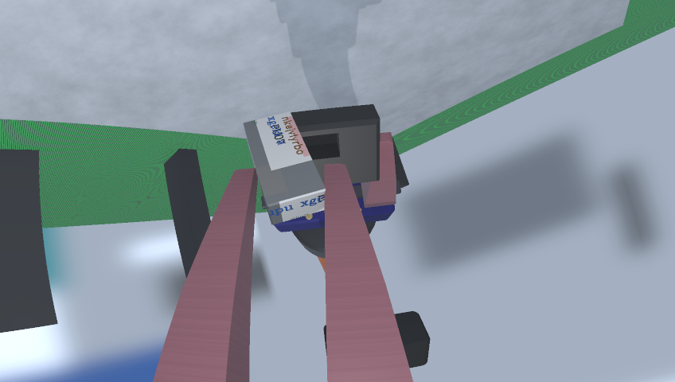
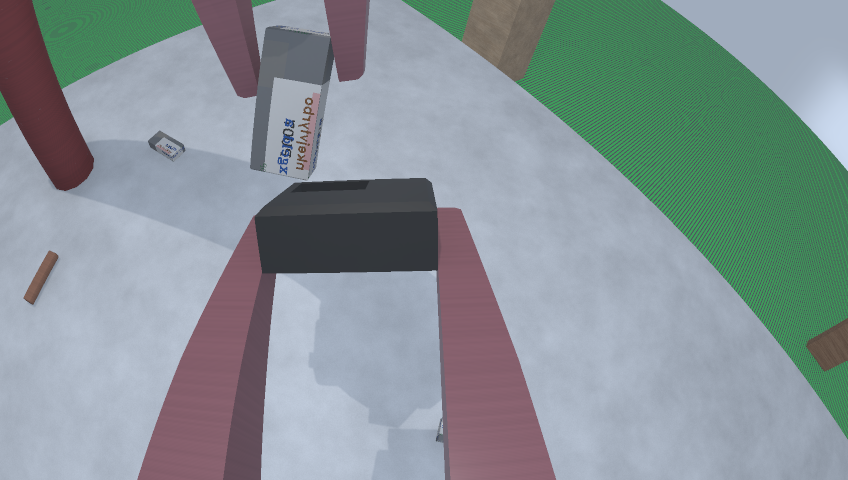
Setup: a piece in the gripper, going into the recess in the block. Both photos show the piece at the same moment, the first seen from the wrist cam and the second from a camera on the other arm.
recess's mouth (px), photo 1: (315, 147)
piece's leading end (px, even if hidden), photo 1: (268, 126)
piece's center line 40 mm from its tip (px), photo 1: (295, 201)
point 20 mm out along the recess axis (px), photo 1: (318, 175)
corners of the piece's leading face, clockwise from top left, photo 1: (244, 122), (288, 112), (290, 130), (248, 141)
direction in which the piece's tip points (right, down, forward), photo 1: [-0.35, -0.71, 0.61]
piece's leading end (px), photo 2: (283, 169)
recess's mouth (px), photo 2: (331, 186)
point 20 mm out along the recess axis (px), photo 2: (326, 112)
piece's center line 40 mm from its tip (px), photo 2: (301, 39)
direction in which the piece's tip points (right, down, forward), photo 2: [-0.23, 0.84, 0.48]
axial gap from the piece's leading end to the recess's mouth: 3.2 mm
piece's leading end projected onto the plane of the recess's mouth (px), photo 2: (284, 179)
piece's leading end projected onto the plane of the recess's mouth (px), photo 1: (268, 122)

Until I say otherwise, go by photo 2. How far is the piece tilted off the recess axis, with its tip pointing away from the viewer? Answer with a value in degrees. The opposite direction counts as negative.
15

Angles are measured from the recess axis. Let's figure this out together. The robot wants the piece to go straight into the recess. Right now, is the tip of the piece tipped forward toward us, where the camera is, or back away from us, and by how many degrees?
Back away from us, 15 degrees.

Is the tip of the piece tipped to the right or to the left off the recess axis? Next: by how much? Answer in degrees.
left, 11°

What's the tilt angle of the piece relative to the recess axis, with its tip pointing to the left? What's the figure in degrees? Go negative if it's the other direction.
11

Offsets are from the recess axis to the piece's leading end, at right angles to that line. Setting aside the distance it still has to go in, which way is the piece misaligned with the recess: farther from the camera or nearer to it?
Farther

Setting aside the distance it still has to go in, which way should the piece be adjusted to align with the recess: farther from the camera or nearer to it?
Nearer

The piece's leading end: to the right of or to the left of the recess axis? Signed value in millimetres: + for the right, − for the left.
-13.5

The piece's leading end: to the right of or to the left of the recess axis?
left

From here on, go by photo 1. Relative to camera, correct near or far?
Far

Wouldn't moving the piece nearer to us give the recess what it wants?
No

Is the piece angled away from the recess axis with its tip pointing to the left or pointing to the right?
left

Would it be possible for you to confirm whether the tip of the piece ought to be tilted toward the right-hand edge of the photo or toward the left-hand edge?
It ought to be tilted toward the right-hand edge.
